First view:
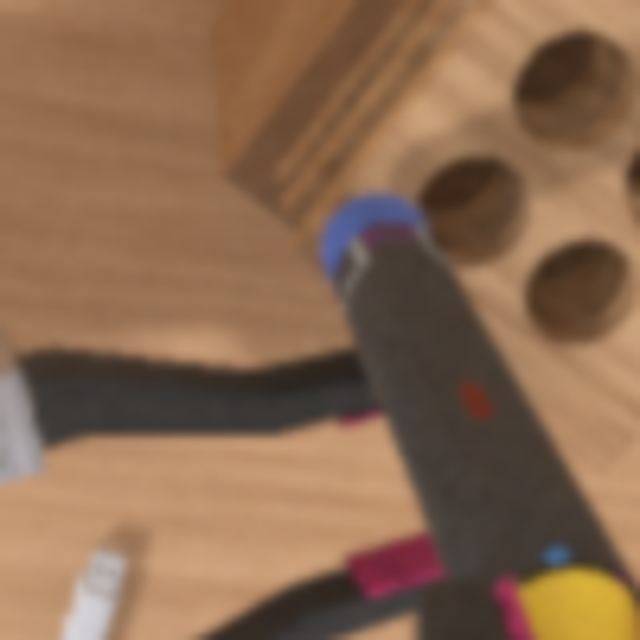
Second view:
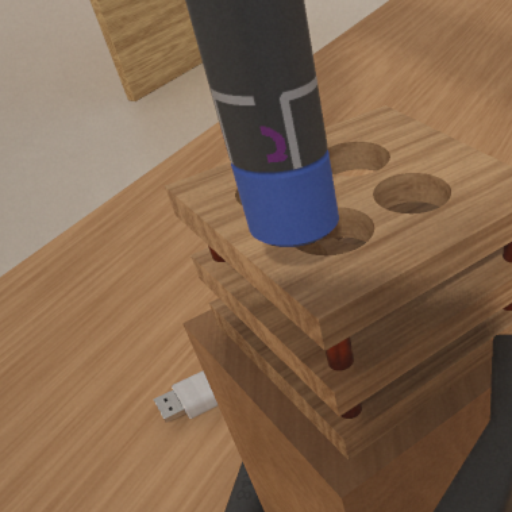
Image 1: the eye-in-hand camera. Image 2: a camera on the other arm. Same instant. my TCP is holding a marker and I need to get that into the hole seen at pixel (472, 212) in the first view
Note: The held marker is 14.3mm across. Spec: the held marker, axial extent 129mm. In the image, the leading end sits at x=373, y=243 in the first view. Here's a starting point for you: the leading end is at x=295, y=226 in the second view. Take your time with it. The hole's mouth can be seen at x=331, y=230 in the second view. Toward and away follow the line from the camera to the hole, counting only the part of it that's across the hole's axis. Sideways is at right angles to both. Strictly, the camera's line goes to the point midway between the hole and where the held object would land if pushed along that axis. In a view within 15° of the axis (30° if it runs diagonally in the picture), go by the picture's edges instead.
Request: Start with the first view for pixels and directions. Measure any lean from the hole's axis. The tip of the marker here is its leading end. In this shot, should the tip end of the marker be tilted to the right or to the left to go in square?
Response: It should be tilted to the right.
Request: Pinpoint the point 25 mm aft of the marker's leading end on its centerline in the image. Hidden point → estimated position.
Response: x=406, y=309
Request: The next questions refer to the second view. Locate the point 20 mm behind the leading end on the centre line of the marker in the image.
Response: x=268, y=102
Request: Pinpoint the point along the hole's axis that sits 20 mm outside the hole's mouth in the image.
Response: x=314, y=130
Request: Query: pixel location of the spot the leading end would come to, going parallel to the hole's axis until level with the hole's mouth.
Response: x=306, y=277
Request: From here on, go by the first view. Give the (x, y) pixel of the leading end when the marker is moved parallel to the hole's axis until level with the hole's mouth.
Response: x=365, y=217
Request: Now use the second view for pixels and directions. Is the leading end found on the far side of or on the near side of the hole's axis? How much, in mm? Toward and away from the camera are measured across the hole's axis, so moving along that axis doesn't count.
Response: 13.5 mm to the near side
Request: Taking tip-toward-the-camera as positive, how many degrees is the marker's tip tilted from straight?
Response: 3 degrees
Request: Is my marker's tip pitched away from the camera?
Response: No.
